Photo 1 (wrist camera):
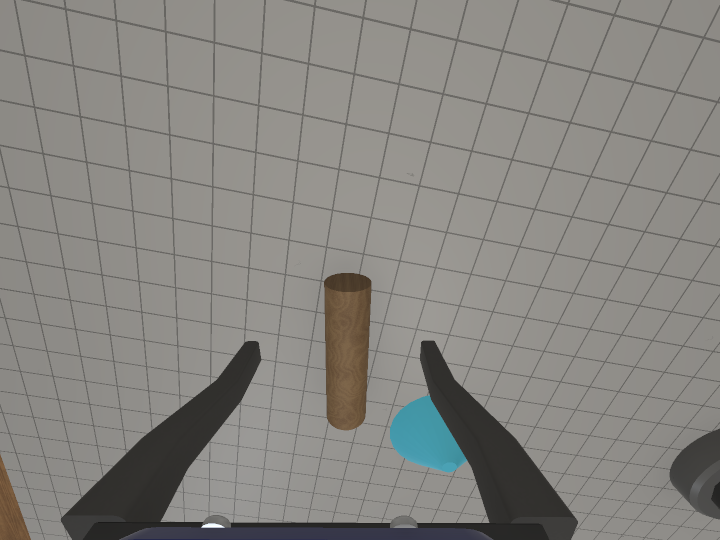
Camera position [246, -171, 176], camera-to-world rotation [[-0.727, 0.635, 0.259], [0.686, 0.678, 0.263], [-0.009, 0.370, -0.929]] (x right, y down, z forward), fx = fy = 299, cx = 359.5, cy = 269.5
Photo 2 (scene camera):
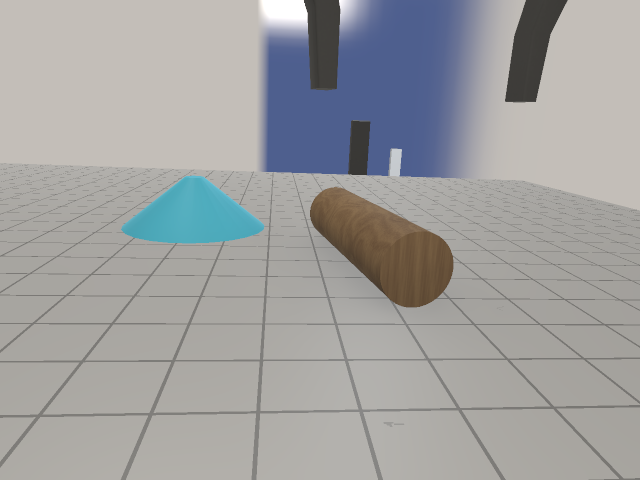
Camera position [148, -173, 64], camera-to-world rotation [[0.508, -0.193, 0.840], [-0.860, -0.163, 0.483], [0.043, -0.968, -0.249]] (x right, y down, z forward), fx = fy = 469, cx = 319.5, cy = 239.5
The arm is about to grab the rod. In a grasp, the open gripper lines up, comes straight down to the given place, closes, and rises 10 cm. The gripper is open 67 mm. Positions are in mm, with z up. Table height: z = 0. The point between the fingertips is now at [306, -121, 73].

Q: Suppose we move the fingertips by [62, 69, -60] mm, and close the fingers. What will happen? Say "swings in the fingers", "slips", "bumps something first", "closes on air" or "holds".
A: holds

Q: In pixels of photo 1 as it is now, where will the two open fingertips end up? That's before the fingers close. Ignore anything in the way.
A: [306, 406] and [399, 406]
